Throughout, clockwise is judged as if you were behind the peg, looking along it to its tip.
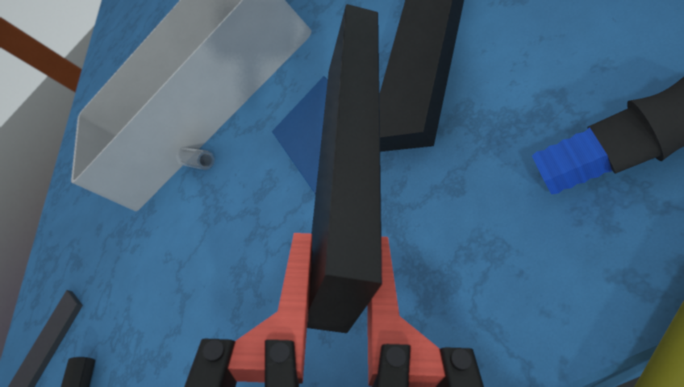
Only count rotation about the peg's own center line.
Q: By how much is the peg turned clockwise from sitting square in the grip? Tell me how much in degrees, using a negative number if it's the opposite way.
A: 11
